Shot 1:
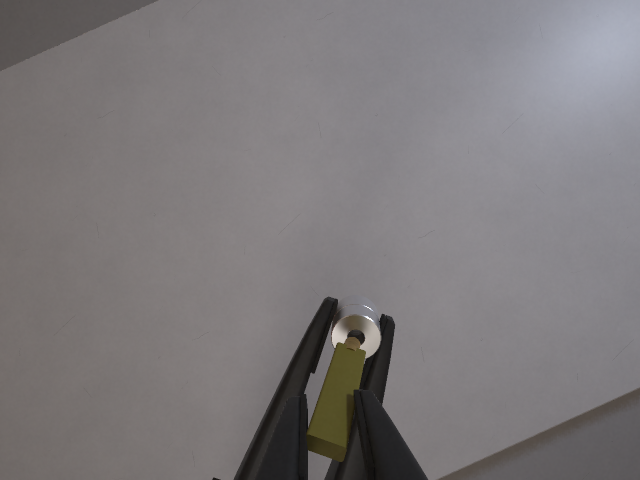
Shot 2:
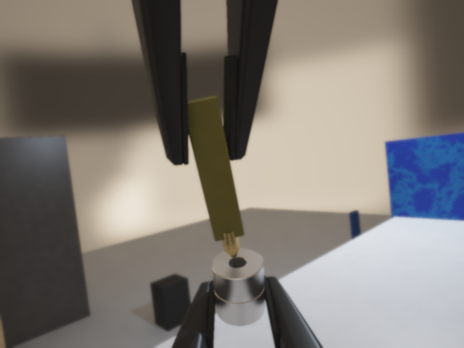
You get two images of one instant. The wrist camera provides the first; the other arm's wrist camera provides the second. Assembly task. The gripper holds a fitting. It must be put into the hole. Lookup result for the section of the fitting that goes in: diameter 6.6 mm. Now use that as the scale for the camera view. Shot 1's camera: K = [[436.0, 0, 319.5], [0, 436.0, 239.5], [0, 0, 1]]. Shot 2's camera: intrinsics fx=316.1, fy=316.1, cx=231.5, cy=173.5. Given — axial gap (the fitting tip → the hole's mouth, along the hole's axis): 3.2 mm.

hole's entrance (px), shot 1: x=356, y=338
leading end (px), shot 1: x=353, y=339
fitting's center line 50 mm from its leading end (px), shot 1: x=333, y=414
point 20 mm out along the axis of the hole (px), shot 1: x=356, y=361
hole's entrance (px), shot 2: x=237, y=262
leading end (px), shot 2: x=233, y=255
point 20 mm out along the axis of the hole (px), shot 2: x=234, y=219
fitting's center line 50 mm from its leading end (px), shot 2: x=208, y=142
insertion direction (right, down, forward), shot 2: [0.07, 0.94, 0.33]
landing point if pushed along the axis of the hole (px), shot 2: x=234, y=261
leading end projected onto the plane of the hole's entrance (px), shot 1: x=353, y=336
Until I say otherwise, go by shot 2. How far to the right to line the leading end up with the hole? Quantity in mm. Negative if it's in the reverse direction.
1.3
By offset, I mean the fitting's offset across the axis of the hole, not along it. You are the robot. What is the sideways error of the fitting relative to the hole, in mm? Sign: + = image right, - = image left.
-1.3 mm
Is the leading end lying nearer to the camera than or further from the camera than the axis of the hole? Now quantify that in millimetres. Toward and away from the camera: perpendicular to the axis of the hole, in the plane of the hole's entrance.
further, 0.4 mm
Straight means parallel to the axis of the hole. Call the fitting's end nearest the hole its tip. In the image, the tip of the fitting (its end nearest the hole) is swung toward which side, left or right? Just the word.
right
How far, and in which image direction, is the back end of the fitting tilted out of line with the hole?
7° to the left
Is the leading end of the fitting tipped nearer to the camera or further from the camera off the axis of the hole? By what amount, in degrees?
further, 4°
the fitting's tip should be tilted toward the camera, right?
yes
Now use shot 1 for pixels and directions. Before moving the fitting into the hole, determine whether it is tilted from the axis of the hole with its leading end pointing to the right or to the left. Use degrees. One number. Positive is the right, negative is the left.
7
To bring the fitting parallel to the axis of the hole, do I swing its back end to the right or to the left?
right
